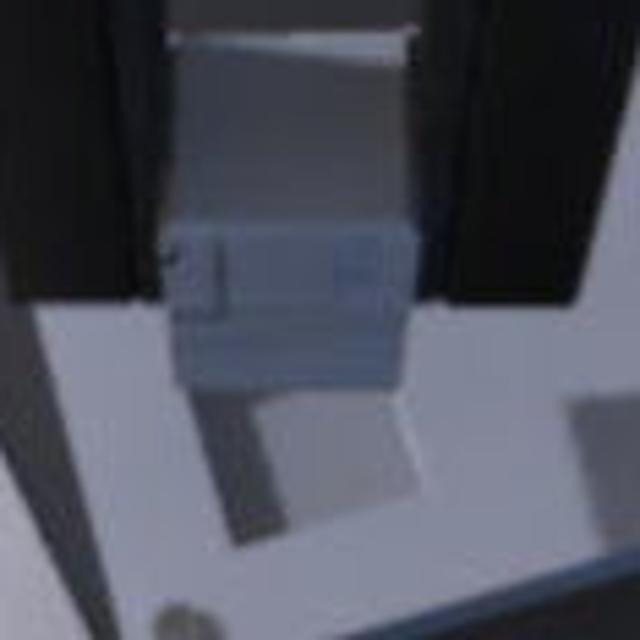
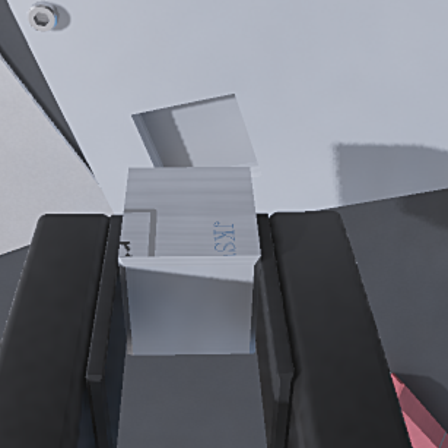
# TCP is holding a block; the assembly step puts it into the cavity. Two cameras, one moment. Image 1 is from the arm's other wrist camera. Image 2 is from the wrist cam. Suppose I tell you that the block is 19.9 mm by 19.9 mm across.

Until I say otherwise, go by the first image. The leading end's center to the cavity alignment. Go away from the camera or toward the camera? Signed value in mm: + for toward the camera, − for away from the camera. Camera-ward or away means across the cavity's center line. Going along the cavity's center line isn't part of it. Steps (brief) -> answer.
The first image: leading end at x=287, y=301, cavity at x=301, y=428
The second image: leading end at x=190, y=212, cavity at x=198, y=145
Let g be the gap along the axis, d the offset away from the first image's camera, and s the offset to the right in the first image
s ≈ 1.4 mm
In the first image it looks 11.5 mm out along the axis: 0.37 g + 0.93 d - 0.01 s = 11.5
In the second image it looks 11.5 mm out along the axis: 0.63 g - 0.73 d - 0.25 s = 11.5
Solving: g = 22.7 mm, d = 3.4 mm
=> +3.4
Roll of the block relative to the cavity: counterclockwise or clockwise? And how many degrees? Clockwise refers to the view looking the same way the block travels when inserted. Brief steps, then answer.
Across its leading end, its midline runs from x=189, y=300 to x=386, y=301
Matched to the cavity, that would run from x=192, y=325 to x=381, y=277
So it's rolled about 17° clockwise
=> Clockwise, 17°
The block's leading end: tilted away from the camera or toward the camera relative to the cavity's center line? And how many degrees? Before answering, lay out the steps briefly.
If it were straight, the block would be seen about 26° from end-on
It's seen about 33° from end-on
Its rear end leans 33 - 26 = 7° away from the camera, so its leading end points toward the camera
=> Toward, 7°
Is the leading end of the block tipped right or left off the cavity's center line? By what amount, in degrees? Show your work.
Leading end at x=287, y=301
20 mm back along its center line: x=289, y=163
If it were straight, that would be at x=264, y=192
The difference has a component of 31.2 px right
At about 12.5 px/mm, that's 31.2 / 12.5 = 2.5 mm
Its rear end leans asin(2.5 / 20) = 7° that way, so its leading end points left
=> Left, 7°
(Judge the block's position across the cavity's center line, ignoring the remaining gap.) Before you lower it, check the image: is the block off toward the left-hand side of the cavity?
No
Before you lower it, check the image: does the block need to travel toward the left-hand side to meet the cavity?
Yes
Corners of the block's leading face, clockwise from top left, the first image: x=193, y=219, x=385, y=219, x=387, y=388, x=185, y=386
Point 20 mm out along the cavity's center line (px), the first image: x=282, y=349
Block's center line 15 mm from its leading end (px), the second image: x=190, y=269
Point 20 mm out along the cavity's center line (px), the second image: x=188, y=216
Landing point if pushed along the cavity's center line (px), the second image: x=201, y=132
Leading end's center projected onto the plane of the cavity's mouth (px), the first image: x=307, y=396
